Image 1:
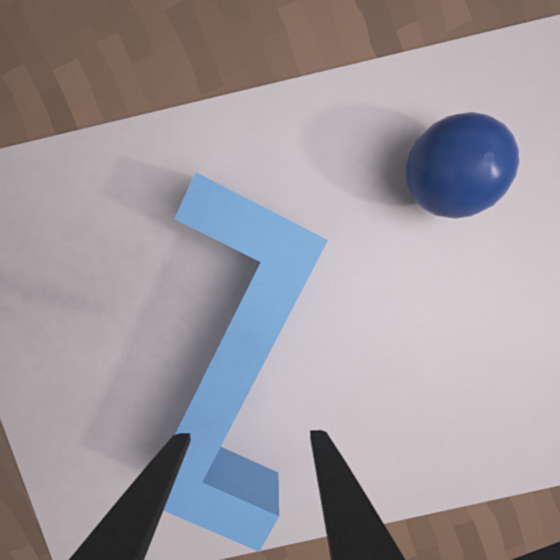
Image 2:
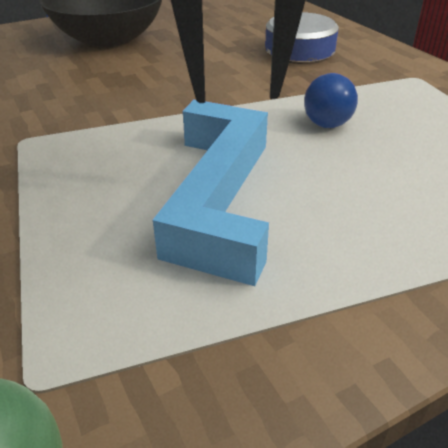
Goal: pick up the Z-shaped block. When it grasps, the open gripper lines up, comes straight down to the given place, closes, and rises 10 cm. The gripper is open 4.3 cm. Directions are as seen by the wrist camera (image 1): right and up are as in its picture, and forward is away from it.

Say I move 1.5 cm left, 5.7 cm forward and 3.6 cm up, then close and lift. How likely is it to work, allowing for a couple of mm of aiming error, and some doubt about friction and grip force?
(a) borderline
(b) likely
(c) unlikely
c

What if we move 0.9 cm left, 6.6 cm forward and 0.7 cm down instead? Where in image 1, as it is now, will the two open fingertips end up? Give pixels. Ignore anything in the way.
[204, 396] and [282, 394]

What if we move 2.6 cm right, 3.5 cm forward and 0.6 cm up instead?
[266, 390] and [359, 388]

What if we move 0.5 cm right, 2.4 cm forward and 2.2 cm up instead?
[216, 360] and [316, 358]

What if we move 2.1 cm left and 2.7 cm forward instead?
[159, 409] and [257, 407]
